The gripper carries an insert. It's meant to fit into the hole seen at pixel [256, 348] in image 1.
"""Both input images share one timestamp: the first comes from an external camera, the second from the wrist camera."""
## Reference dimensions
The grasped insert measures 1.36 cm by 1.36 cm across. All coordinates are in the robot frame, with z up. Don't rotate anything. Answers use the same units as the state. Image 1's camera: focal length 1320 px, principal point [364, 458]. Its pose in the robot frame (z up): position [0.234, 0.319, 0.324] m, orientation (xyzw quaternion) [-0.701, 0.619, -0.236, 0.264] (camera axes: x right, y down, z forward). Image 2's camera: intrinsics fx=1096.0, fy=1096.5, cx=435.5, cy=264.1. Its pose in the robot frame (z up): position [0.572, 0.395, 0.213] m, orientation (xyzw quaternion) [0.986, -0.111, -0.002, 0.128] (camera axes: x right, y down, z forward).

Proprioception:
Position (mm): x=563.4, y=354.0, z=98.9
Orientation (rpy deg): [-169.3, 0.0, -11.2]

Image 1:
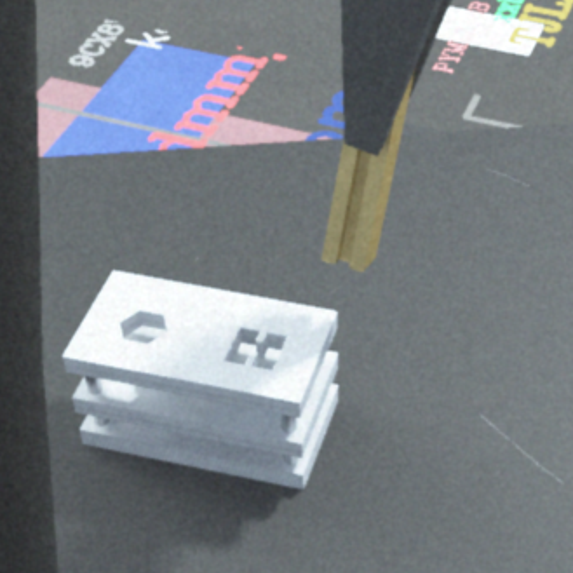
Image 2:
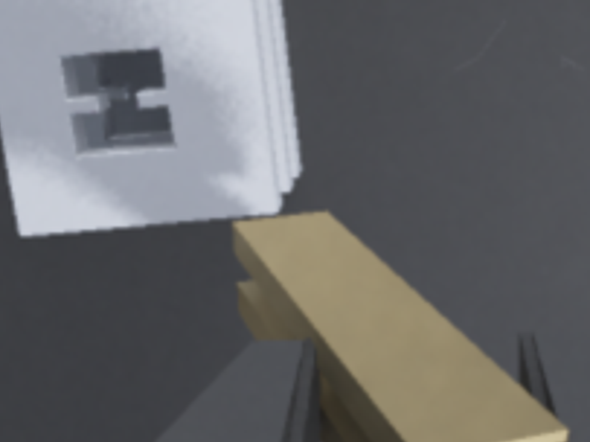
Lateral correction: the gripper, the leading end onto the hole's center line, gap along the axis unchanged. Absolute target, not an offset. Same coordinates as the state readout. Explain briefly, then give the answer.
Now at x=563.4, y=354.0, z=98.9
Move by x=-21.9, y=26.0, z=0.0
x: 563.4 - 21.9 = 541.5
y: 354.0 + 26.0 = 380.0
z: 98.9 + 0.0 = 98.9
Final answer: x=541.5, y=380.0, z=98.9
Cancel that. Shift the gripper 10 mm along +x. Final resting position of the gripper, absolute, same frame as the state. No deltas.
x=573.4, y=354.0, z=98.9
